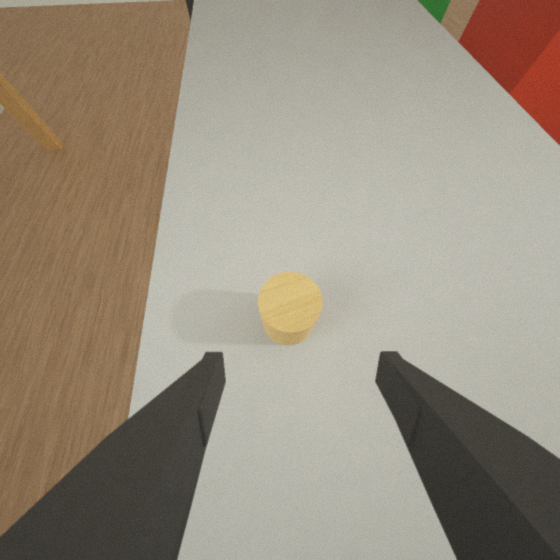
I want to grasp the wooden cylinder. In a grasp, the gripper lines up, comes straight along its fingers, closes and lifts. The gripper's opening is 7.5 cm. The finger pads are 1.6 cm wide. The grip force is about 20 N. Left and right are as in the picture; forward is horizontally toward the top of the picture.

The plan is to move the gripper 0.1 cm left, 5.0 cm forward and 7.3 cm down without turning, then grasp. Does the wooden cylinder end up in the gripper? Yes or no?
Yes

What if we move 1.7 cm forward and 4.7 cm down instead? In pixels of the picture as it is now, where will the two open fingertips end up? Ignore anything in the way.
(242, 346) and (347, 346)

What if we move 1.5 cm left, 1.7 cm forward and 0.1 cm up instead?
(198, 333) and (342, 332)
